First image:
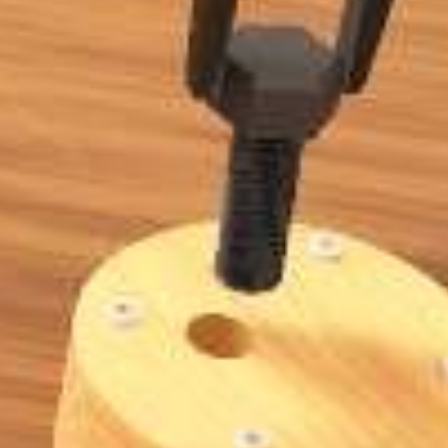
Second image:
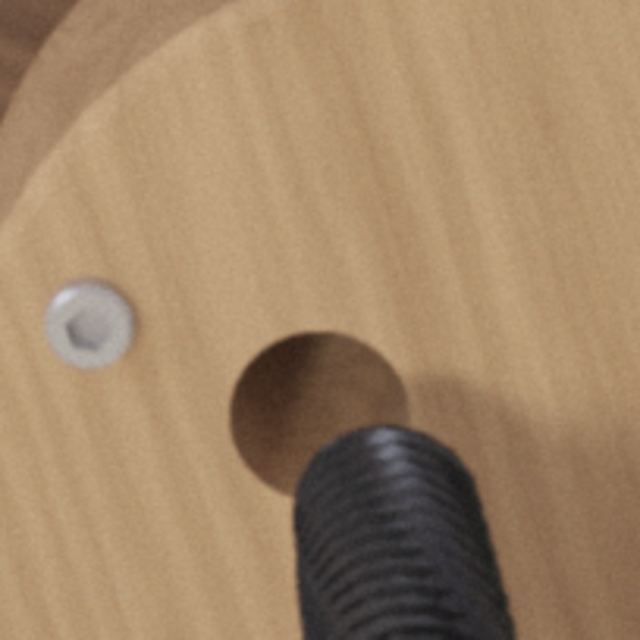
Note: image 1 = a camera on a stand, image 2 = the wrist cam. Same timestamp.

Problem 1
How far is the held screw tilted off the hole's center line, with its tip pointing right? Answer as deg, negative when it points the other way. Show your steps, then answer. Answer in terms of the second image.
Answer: Tip at [385, 511]
10 mm back along its center line: [401, 603]
If it were straight, that would be at [408, 609]
The difference has a component of 5.5 px left
At about 17.59 px/mm, that's 5.5 / 17.59 = 0.3 mm
Its tail end leans asin(0.3 / 10) = 2° that way, so its tip points right
Answer: 2
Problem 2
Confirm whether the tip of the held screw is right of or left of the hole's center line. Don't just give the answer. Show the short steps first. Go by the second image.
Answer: Tip at [385, 511], hole at [319, 416]
Gap along the axis ≈ 12.2 mm
Pushed straight in, it lands at [362, 410]
Its miss has a component of 43.2 px right
Scale that way ≈ 14.91 px/mm
Offset = 43.2 / 14.91 = 2.9 mm
Answer: Right
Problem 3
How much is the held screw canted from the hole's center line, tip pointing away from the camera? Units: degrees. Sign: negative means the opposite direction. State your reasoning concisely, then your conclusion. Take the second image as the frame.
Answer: If it were straight, the held screw would be seen about 31° from end-on
It's seen about 29° from end-on
Its tail end leans 31 - 29 = 2° closer to the camera, so its tip points farther from the camera
Answer: 2
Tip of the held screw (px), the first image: [247, 275]
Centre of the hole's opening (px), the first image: [220, 336]
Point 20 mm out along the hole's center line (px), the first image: [240, 240]
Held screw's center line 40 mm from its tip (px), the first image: [277, 72]
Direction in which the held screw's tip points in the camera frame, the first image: [-0.11, 0.85, 0.52]
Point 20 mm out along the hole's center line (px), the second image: [353, 593]
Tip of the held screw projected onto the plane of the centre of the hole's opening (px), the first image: [235, 333]
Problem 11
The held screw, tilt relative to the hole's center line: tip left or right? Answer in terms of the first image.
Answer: Right
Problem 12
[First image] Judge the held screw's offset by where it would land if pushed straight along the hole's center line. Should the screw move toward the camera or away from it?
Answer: toward
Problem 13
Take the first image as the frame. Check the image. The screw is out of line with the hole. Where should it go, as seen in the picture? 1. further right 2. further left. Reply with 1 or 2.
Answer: 2
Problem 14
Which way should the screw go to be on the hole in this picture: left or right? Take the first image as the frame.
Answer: left
